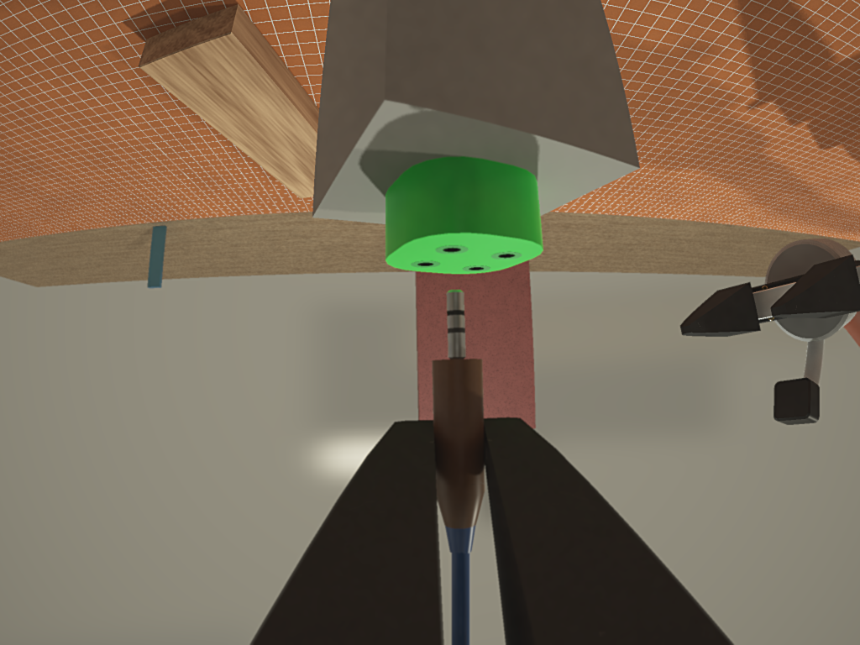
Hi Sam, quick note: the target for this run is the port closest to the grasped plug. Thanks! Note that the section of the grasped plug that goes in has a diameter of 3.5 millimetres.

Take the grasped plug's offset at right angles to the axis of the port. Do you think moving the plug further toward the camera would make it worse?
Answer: Yes

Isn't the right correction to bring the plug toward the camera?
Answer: No
